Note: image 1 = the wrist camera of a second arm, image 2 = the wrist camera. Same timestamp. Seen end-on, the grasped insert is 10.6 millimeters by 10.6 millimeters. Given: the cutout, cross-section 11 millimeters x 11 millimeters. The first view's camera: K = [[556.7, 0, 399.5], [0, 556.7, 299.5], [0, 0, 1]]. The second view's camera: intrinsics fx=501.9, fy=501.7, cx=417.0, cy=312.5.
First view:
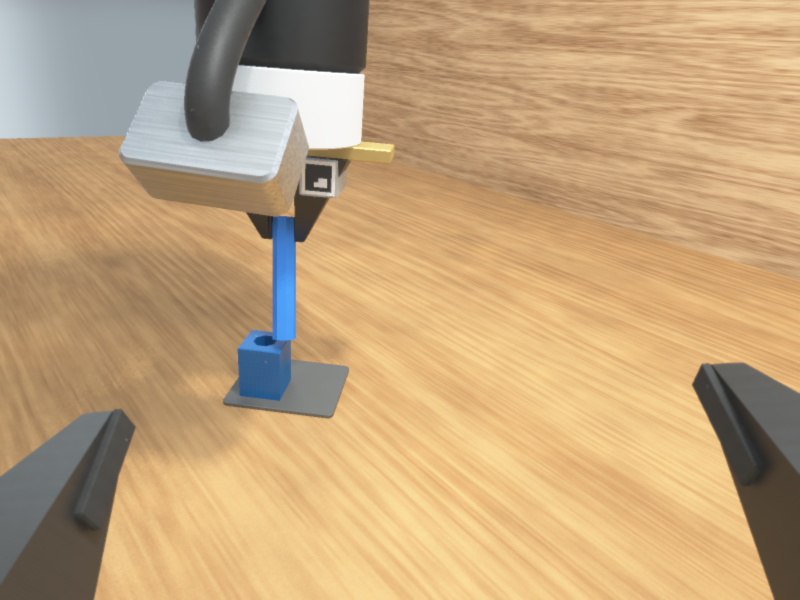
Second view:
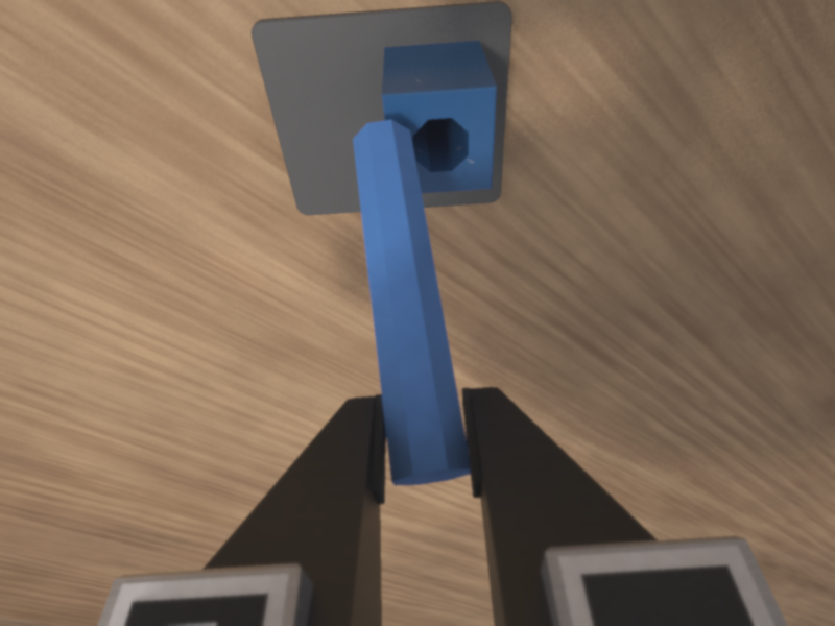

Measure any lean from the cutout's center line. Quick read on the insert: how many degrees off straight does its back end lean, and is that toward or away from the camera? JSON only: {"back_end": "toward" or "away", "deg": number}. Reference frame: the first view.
{"back_end": "away", "deg": 21}
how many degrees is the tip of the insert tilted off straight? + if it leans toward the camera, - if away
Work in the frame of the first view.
+21°
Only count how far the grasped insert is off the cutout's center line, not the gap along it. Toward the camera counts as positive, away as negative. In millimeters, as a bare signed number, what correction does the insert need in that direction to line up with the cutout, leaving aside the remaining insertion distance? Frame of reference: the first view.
-7
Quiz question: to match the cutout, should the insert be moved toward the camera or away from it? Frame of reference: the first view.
Away from it
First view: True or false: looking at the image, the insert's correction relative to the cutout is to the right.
False
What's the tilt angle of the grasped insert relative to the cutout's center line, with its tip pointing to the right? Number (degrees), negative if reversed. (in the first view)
-1
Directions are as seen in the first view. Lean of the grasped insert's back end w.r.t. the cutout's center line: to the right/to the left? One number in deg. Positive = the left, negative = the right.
-1
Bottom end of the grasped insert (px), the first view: (284, 338)
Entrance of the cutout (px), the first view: (265, 340)
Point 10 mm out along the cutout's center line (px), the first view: (264, 323)
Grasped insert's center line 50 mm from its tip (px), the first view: (284, 238)
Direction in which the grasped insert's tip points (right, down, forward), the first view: [-0.01, 1.00, 0.06]
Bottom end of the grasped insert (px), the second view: (382, 143)
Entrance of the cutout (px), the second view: (440, 146)
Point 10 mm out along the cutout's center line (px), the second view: (444, 171)
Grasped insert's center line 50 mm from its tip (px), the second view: (420, 402)
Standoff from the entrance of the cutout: 4 mm
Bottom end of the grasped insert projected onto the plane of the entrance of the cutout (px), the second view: (383, 133)
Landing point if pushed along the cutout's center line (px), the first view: (284, 346)
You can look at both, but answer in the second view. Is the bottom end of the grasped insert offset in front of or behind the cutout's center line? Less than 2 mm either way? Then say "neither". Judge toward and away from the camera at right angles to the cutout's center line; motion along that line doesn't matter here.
In front
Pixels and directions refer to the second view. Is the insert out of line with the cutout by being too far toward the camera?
Yes
